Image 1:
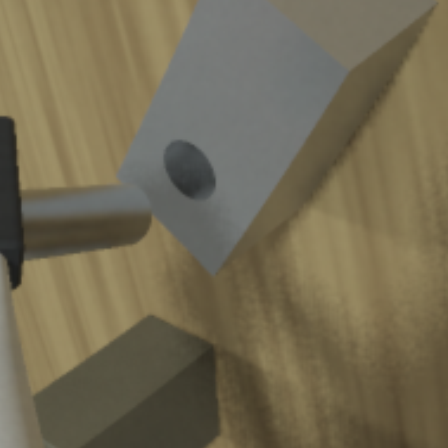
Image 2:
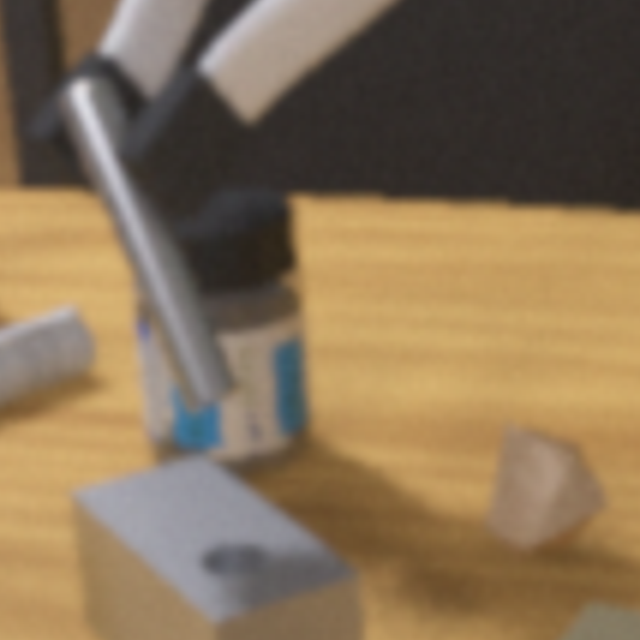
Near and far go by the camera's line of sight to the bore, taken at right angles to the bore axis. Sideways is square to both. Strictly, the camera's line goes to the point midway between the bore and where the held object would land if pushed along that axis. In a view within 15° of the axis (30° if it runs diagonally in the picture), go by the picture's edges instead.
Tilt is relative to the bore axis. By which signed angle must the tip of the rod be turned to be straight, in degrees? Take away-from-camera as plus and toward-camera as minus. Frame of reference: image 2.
+24.4°
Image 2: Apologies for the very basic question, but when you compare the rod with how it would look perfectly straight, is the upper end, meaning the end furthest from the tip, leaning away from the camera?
Yes
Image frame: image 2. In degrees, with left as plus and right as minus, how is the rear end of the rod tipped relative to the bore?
+17.5°
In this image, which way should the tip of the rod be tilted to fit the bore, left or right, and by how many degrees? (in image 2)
Left, 17.5 degrees
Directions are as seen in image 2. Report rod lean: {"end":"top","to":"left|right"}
{"end":"top","to":"left"}
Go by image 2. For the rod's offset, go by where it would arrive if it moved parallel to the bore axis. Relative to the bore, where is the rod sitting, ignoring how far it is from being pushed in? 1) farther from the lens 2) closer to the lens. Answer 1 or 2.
1
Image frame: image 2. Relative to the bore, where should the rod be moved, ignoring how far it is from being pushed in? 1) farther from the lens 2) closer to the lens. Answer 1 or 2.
2
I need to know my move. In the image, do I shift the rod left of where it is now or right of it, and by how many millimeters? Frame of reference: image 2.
Right of it, 1.2 mm
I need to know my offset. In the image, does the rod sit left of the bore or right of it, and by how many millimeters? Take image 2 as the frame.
Left of it, 1.2 mm
